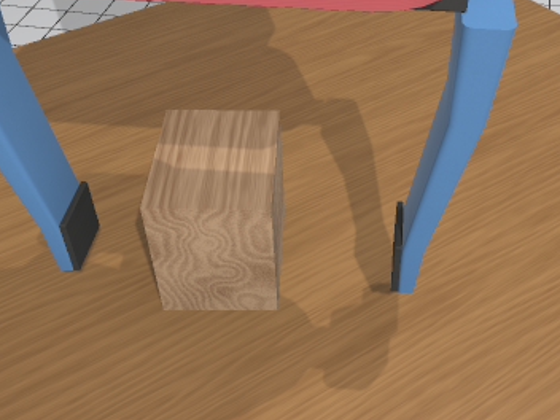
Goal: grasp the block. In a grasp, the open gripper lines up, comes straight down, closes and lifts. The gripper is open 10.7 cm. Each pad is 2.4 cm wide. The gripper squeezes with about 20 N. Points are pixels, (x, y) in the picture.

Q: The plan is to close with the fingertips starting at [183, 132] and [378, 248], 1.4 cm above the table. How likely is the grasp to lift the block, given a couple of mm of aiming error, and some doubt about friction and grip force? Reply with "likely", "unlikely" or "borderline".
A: unlikely
